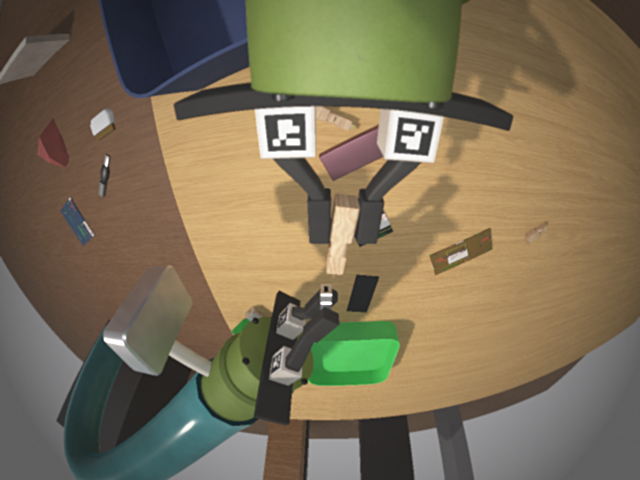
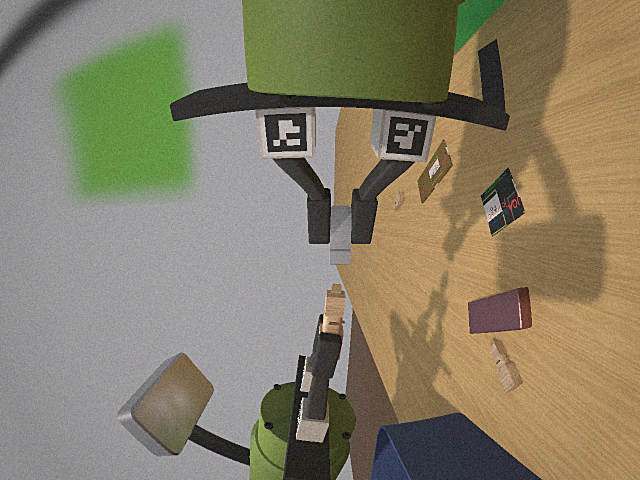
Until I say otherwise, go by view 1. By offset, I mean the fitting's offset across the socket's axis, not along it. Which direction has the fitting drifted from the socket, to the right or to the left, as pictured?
It has drifted to the right.
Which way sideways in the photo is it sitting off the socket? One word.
right
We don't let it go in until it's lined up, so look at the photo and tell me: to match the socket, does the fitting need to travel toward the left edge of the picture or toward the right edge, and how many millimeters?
Toward the left edge, 3.2 mm
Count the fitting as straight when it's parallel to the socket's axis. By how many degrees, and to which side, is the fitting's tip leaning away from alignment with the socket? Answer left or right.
6 degrees, left
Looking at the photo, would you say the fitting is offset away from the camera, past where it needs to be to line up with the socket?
No
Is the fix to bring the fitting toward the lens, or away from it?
Away from the lens, 0.7 mm.
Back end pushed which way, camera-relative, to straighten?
Away from the camera.
